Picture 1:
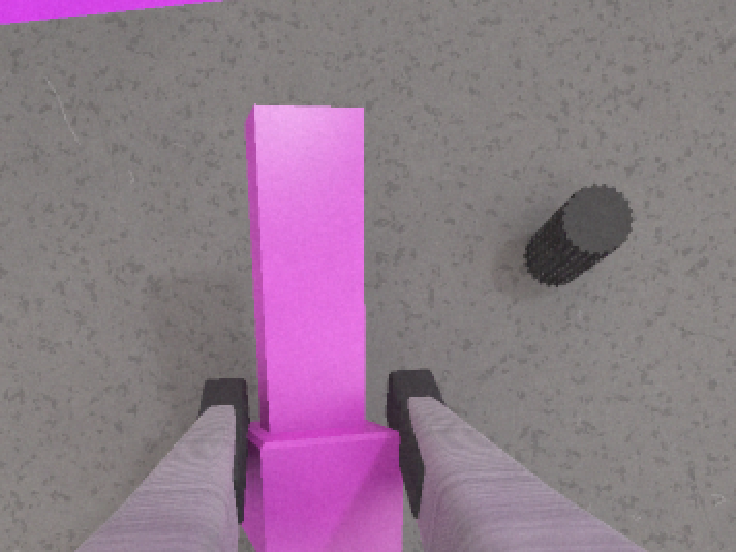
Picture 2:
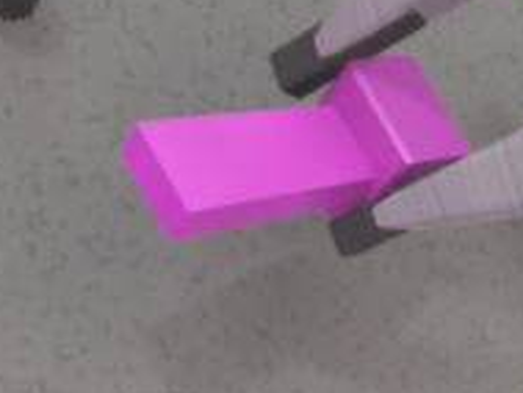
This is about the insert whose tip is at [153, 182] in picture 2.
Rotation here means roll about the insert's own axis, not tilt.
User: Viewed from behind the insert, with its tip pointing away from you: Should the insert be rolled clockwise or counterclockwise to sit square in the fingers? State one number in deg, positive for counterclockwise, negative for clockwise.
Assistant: +15

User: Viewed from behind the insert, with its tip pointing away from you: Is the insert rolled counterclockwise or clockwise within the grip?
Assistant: clockwise

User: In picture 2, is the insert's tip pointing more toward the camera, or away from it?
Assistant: toward
